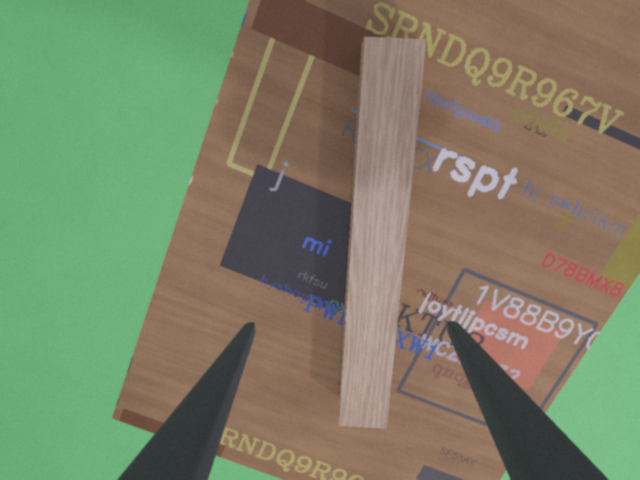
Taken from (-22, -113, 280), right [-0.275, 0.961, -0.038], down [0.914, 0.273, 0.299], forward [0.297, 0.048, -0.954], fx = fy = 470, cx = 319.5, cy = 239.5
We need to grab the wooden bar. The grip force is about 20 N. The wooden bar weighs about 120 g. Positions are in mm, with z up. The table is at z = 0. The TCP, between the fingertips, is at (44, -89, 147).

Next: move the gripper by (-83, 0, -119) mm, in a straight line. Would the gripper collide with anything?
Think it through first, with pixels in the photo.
Path of the gripper's tip: (350, 327) to (394, 71)
Height above the table: 147 mm to 28 mm
Nothing is in the way.
Answer: No
